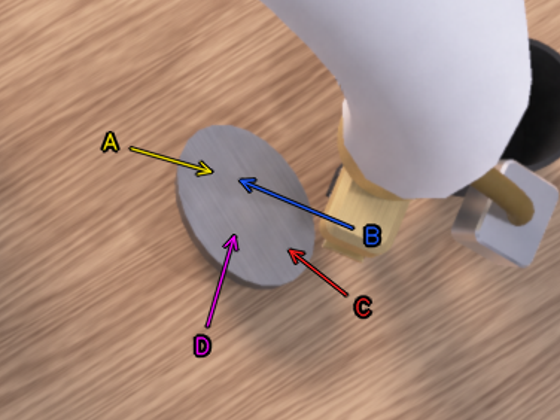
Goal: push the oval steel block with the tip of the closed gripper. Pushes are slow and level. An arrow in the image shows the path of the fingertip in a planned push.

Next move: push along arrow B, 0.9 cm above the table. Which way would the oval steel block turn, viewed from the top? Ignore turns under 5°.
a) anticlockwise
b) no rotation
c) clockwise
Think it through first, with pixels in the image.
The push goes from [352, 228] to [241, 180].
In the image, it goes mostly left.
The center of mass is at [242, 208].
The push's line passes above the center of mass.
Pushing left, above the center of mass, turns it counterclockwise.
Answer: a
